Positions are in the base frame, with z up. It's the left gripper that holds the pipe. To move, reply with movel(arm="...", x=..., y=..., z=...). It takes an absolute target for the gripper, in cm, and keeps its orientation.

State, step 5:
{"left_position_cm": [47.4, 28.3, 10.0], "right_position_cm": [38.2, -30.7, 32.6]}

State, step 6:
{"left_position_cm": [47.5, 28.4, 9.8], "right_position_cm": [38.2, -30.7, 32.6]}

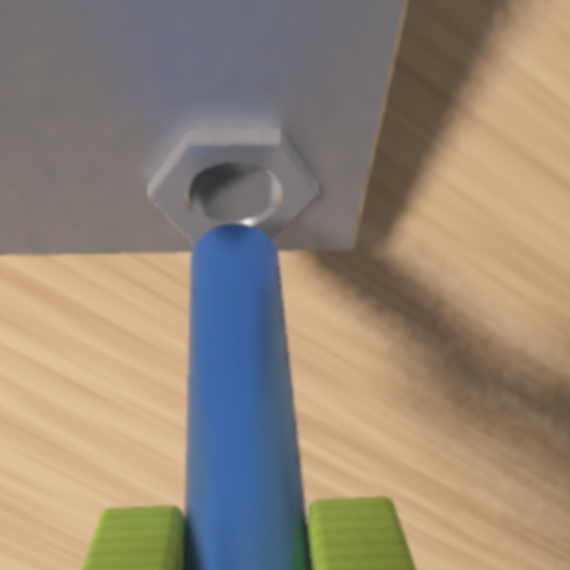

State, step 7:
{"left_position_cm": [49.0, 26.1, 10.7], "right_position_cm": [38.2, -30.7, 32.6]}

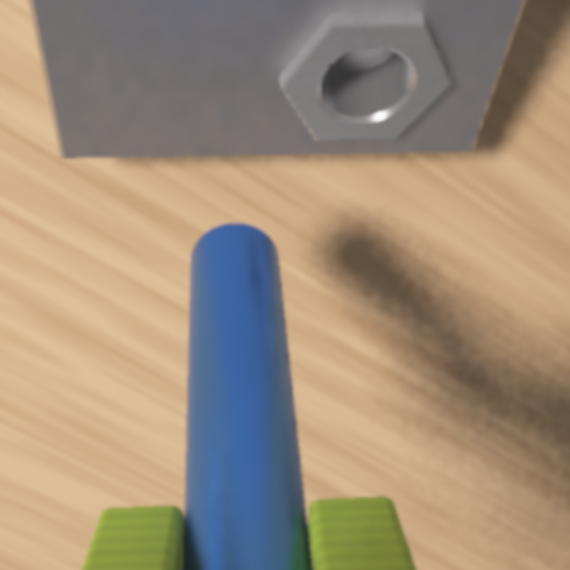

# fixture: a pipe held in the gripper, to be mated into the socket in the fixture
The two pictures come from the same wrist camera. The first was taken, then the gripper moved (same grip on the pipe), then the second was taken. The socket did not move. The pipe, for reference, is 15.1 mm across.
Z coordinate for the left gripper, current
10.7
